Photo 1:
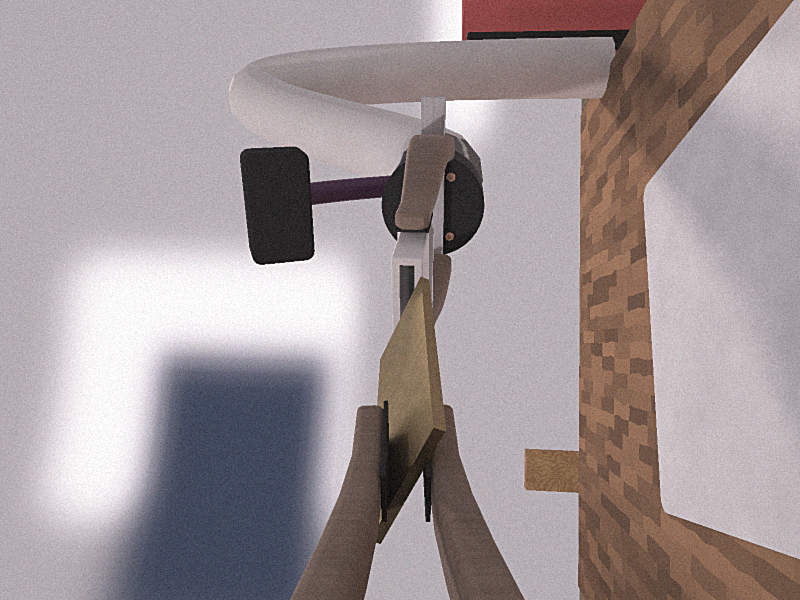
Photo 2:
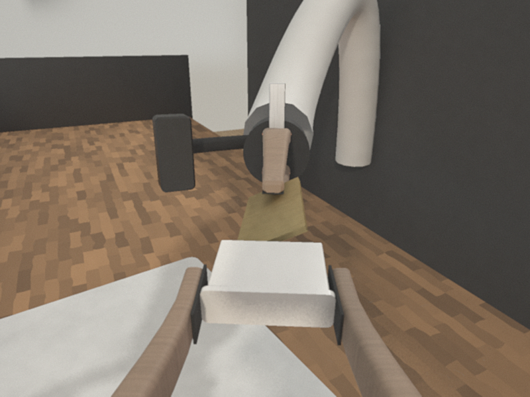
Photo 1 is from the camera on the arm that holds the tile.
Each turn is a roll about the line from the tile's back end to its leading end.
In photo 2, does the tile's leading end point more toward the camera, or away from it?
toward

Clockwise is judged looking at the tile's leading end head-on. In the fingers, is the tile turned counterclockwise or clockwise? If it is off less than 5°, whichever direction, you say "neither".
counterclockwise

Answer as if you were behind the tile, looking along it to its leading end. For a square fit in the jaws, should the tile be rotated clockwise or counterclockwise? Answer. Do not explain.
counterclockwise

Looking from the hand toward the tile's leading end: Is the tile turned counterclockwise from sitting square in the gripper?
no
